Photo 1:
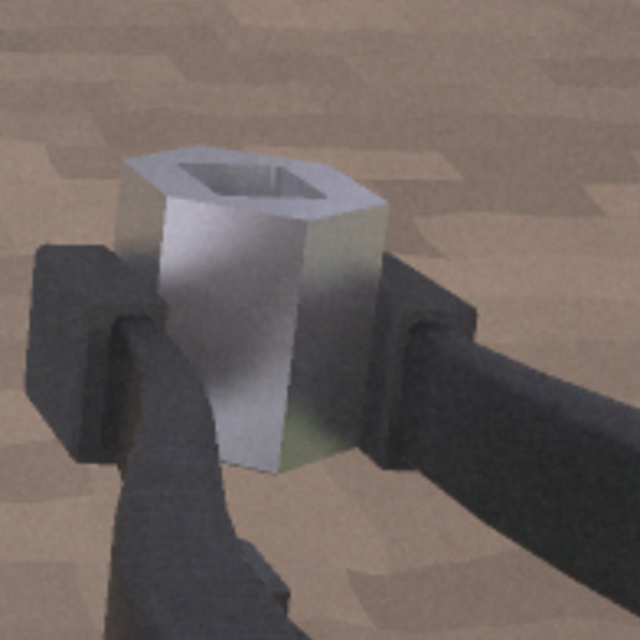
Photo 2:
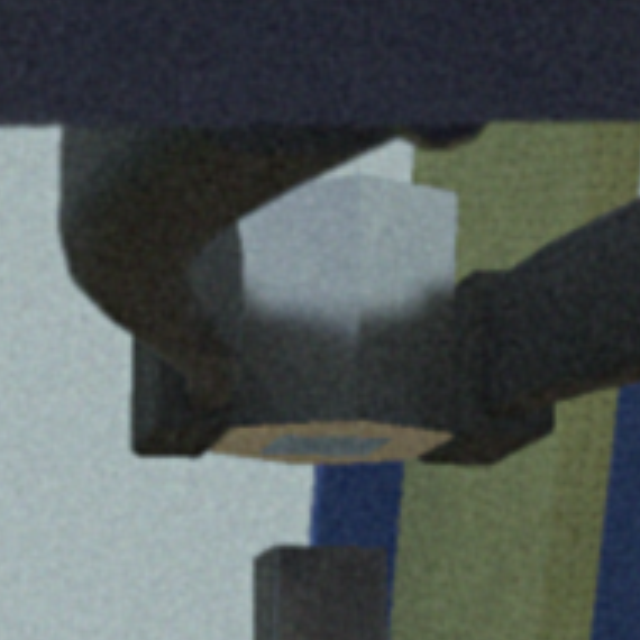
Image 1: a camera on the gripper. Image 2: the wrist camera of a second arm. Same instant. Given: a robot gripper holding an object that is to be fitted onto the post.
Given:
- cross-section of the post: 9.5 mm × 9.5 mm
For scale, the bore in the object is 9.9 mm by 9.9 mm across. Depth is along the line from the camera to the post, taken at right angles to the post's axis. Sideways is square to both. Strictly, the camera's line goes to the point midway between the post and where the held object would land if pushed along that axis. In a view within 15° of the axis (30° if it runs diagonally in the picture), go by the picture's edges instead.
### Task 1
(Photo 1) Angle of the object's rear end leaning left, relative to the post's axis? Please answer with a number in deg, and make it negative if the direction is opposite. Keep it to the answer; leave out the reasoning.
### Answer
-0.7

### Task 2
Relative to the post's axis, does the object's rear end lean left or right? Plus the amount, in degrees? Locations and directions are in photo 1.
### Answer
0.7° right

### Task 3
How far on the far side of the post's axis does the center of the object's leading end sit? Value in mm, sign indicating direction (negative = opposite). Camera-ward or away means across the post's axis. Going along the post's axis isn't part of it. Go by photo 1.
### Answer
6.0
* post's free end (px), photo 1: (217, 564)
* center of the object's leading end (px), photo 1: (223, 420)
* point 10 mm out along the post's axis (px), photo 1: (228, 458)
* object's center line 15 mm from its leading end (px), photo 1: (241, 264)
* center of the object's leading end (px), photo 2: (324, 446)
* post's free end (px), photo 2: (317, 553)
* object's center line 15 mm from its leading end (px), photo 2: (326, 291)
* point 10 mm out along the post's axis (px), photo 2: (318, 445)
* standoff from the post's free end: 11.1 mm
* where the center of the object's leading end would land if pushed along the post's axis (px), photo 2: (323, 562)
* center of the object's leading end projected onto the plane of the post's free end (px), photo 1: (212, 533)
